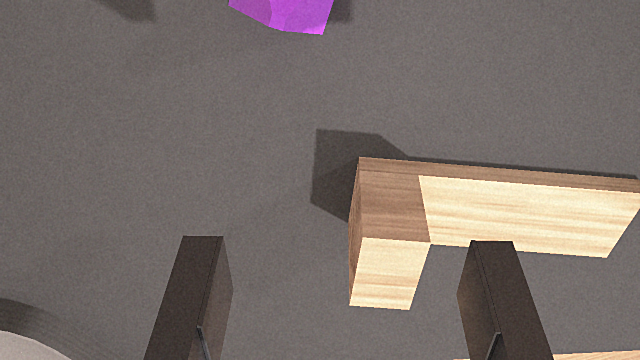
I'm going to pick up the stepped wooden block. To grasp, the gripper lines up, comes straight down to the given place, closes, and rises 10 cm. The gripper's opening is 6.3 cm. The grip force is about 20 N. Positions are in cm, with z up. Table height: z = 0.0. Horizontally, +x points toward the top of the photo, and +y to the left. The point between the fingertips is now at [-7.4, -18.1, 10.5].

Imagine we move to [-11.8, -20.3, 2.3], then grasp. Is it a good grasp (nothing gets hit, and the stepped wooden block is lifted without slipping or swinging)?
Yes.

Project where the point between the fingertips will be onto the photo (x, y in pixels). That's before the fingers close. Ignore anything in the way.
[390, 189]

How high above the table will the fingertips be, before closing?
2.3 cm

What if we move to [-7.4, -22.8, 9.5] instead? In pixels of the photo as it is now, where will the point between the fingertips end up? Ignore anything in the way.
[513, 241]

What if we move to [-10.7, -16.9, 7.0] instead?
[309, 251]

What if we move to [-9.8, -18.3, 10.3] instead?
[348, 311]

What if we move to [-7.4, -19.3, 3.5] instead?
[374, 122]
